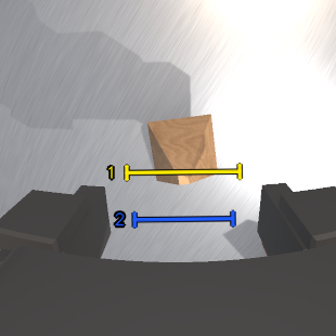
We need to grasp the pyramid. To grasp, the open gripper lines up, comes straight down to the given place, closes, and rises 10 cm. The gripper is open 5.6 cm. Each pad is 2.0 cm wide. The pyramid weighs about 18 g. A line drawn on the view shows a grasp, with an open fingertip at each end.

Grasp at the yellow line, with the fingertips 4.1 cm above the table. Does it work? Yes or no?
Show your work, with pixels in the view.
Open fingertips: (126, 172) and (239, 171)
Way in: clear.
The fingers overlap it by 0.7 cm from their tips.
Width at the pads: 0.8 cm
Once gripped, the pads press on it about 20° from head-on.
Weight: about 18 g
Center of mass: (183, 155), 0.0 cm horizontally from the middle of where it's gripped
The pads can hold that.
Answer: Yes
